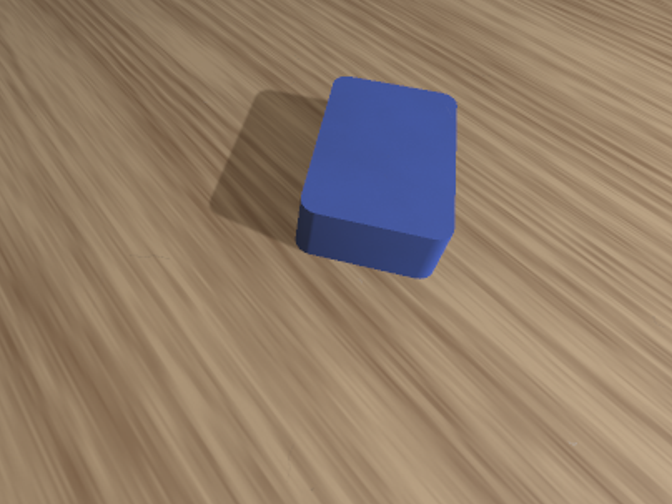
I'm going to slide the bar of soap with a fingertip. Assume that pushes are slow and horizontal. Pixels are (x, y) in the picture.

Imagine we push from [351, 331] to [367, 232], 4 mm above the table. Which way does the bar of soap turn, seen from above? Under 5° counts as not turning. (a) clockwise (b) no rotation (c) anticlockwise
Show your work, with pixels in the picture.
In the picture, it goes mostly up.
The center of mass is at [379, 168]. Projected to the push's height, it's at [375, 180].
The push's line passes through the center of mass.
Pushing up, through the center of mass, slides it with almost no turn.
Answer: b
